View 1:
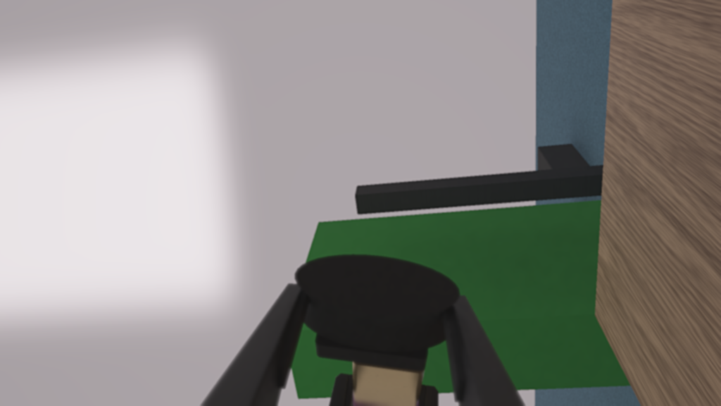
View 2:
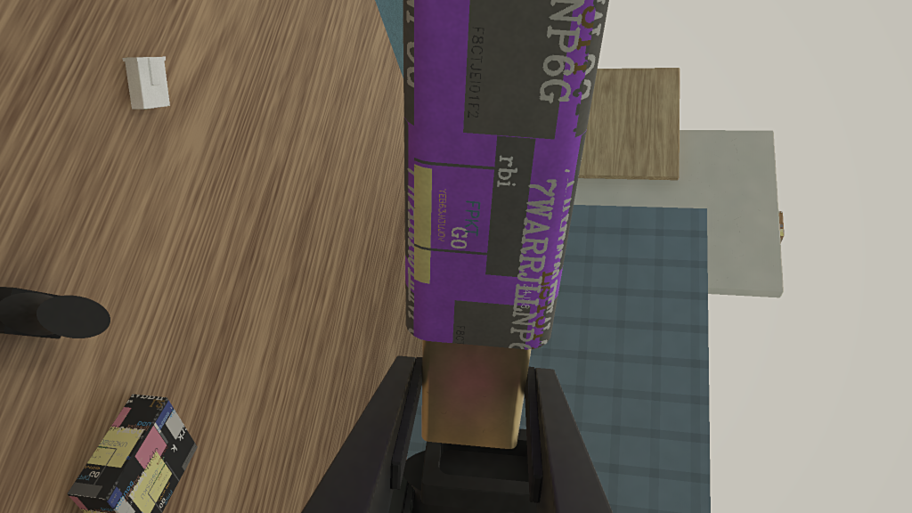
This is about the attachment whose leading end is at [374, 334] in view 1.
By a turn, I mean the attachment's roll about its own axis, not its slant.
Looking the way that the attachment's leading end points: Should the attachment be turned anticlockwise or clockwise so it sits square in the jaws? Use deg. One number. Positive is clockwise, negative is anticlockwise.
-4

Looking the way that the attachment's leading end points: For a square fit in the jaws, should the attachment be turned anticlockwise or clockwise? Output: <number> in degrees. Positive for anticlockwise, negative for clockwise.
+4
